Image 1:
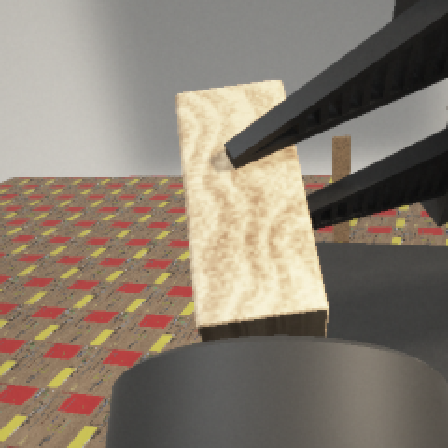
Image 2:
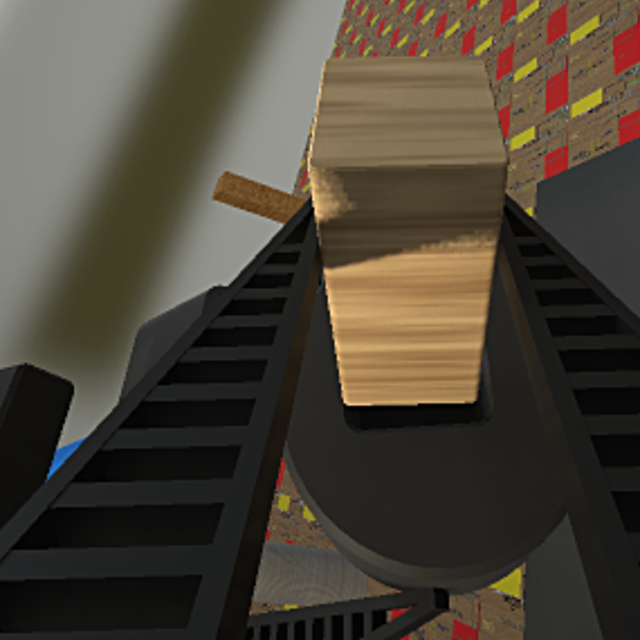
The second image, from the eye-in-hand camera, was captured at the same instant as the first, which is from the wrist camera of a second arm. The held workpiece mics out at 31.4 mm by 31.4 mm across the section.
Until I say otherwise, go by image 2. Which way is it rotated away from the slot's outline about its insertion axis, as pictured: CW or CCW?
CW
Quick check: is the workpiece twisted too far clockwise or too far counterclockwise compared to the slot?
clockwise
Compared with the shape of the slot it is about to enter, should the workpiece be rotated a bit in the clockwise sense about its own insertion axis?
No
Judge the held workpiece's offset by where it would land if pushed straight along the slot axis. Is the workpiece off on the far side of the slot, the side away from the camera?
No
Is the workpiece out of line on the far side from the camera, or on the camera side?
On the camera side, 2.3 mm.
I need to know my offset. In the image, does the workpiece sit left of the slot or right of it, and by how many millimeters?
Left of it, 1.6 mm
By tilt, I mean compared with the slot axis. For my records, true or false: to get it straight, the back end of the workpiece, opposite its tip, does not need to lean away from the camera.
True
